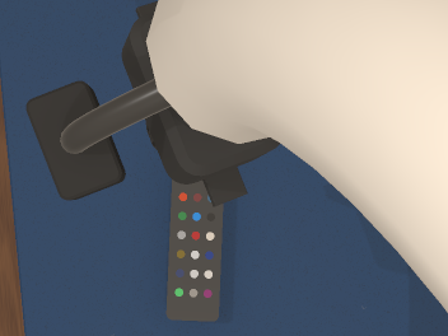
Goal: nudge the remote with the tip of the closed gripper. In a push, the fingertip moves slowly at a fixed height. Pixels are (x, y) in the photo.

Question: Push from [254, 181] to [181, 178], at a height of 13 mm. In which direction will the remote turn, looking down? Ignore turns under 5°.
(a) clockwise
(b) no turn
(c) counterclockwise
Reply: c
